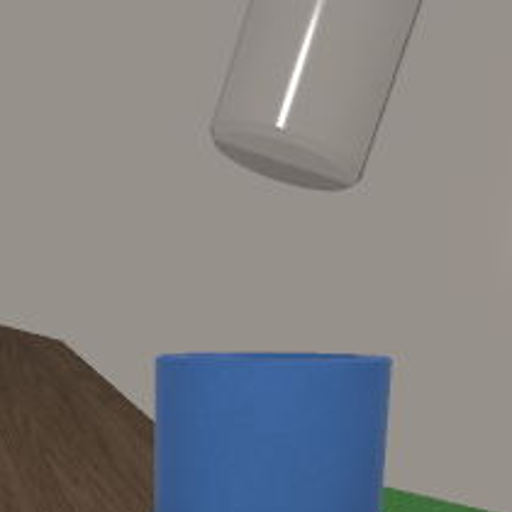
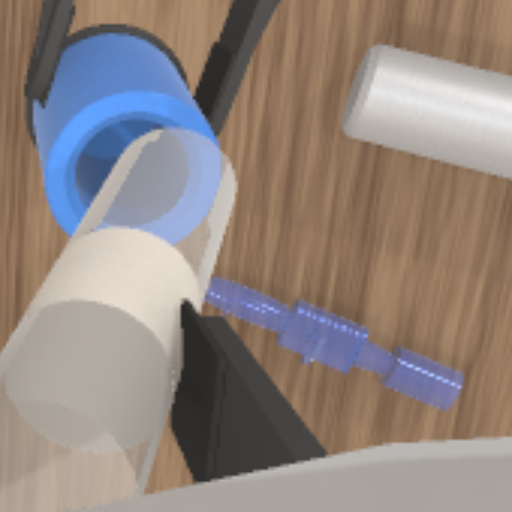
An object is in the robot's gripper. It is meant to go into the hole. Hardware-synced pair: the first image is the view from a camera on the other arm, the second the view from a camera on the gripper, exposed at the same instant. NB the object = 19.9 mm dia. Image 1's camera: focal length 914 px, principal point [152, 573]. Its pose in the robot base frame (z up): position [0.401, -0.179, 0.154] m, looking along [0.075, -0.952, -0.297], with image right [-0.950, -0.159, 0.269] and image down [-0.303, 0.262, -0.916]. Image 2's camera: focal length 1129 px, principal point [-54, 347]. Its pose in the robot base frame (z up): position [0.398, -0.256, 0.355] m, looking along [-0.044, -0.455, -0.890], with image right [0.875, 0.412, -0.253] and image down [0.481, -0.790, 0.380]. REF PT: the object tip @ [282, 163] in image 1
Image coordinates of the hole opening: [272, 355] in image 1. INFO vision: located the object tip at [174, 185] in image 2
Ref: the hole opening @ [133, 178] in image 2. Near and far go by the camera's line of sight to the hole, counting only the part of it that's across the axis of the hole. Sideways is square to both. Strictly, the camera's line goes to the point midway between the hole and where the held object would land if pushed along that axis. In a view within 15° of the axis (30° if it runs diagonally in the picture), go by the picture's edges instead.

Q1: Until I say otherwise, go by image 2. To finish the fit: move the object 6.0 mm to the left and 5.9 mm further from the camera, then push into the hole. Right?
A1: No. Tilt the object's back end 16° to the right and 9° further from the camera, pivoting on its tip. Then make that move, and slide it straight in.

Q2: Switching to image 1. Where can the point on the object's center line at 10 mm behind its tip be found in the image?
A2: [309, 79]

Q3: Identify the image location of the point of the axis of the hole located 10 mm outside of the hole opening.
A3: [274, 280]

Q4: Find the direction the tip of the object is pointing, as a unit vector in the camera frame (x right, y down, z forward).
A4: [-0.31, 0.93, 0.19]

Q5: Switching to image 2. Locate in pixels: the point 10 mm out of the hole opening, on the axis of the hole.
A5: [140, 198]

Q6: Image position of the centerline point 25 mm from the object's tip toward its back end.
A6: [147, 243]

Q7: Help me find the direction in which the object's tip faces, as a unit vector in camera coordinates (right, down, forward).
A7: [0.32, -0.46, 0.83]

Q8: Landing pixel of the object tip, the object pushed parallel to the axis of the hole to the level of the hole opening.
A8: [152, 137]

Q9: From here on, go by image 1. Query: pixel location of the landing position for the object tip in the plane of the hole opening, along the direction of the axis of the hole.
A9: [274, 358]

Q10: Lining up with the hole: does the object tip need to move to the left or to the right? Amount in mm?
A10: 0.4 mm left
